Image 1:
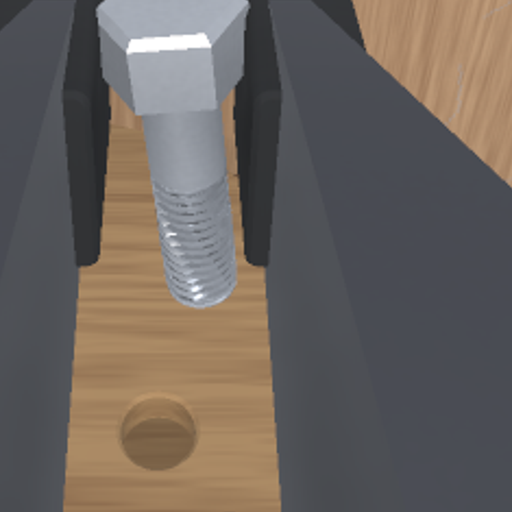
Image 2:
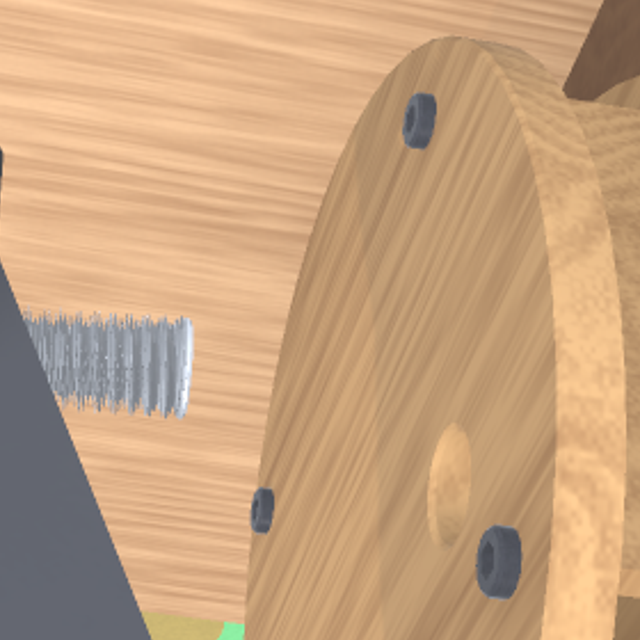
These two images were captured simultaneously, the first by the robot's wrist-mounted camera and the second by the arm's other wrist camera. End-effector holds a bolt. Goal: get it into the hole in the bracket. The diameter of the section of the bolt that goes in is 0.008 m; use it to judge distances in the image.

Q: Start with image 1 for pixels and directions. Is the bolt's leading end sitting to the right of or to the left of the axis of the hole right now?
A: right
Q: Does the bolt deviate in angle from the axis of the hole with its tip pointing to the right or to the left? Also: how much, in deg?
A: right, 5.6°
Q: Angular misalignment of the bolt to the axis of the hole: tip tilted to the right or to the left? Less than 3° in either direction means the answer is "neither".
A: right
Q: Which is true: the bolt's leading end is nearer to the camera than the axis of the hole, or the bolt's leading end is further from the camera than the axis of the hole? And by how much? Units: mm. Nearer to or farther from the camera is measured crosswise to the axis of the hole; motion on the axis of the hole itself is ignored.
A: further, 4.1 mm
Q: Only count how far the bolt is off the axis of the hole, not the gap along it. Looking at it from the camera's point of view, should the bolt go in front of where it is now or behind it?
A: front
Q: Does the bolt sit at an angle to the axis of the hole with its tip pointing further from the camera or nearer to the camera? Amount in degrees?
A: nearer, 0.5°
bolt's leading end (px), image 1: (201, 280)
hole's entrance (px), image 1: (158, 429)
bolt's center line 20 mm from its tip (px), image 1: (185, 145)
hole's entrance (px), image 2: (448, 486)
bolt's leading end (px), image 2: (187, 368)
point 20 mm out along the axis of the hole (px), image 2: (196, 454)
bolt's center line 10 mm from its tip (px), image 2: (55, 358)
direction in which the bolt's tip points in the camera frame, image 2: [1.00, 0.08, 0.06]
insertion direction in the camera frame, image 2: [0.98, 0.14, 0.14]
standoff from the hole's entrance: 21.7 mm
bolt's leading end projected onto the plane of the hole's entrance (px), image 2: (462, 405)
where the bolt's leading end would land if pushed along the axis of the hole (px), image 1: (198, 398)
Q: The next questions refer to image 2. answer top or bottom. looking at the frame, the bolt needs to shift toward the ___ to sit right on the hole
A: bottom
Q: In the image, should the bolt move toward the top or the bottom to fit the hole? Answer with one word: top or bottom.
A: bottom
